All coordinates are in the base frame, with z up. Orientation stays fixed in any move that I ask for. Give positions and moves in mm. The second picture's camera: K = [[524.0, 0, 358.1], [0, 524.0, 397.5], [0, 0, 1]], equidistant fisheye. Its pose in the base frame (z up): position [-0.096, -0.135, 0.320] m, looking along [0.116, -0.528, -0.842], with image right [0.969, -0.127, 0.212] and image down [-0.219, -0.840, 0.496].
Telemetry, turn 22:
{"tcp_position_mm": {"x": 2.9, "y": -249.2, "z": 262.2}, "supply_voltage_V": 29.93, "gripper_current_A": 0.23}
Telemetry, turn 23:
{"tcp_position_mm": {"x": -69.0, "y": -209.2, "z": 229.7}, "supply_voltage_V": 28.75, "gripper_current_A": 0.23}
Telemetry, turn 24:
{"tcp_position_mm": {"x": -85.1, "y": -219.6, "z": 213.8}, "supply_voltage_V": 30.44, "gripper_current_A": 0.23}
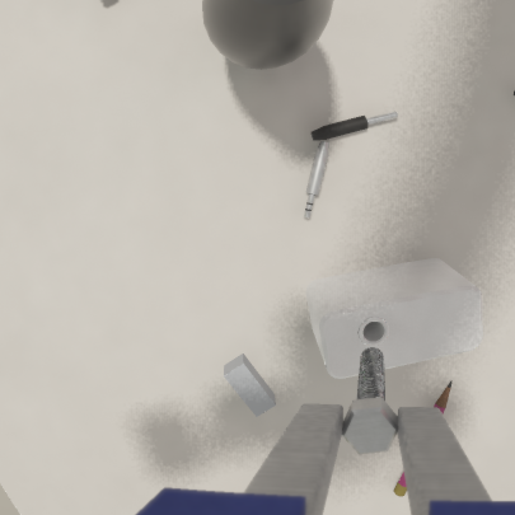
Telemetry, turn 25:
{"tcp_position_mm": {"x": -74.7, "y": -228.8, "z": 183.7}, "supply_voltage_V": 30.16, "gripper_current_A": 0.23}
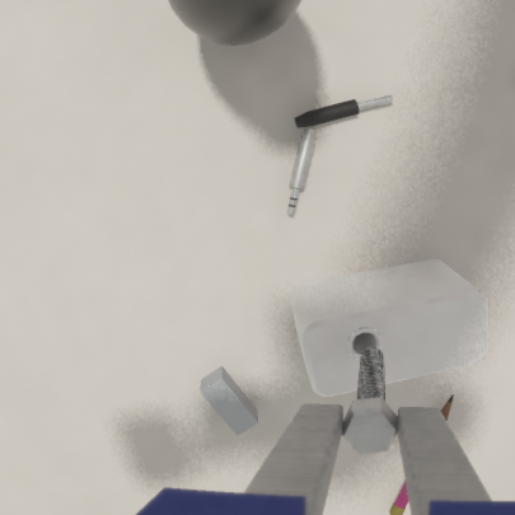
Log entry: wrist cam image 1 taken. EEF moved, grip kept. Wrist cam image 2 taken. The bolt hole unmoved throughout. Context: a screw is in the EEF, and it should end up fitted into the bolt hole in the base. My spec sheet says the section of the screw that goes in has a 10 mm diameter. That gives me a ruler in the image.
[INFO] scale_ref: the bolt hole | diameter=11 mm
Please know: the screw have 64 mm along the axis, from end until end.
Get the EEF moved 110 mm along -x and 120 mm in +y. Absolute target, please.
{"x": -184.7, "y": -108.8, "z": 183.7}
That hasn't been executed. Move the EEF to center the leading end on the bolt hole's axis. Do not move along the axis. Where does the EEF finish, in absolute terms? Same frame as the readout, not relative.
{"x": -74.7, "y": -228.4, "z": 183.7}
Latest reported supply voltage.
30.16 V
